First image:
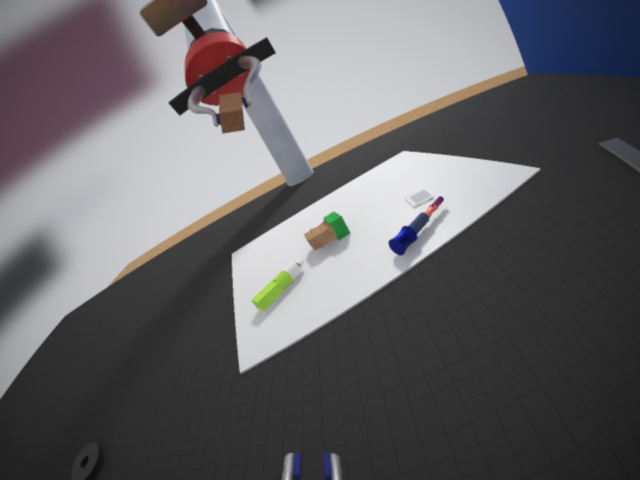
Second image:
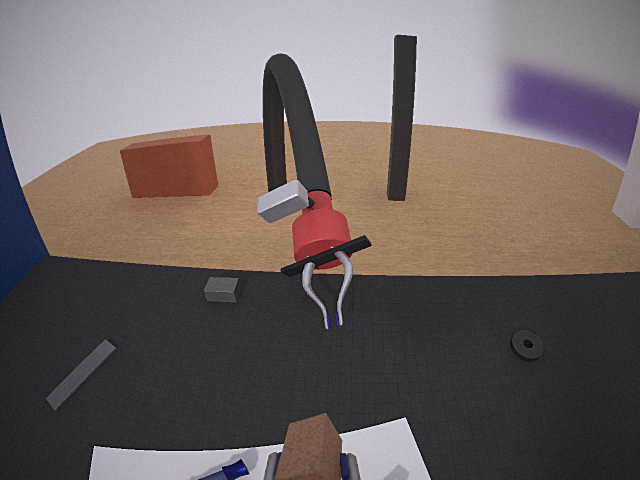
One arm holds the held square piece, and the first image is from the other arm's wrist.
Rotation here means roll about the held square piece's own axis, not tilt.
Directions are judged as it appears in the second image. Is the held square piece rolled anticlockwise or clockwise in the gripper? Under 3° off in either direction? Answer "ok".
Anticlockwise
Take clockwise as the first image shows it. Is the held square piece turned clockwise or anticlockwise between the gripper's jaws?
Clockwise
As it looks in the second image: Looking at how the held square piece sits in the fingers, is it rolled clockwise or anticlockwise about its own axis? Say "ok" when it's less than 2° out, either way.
Anticlockwise
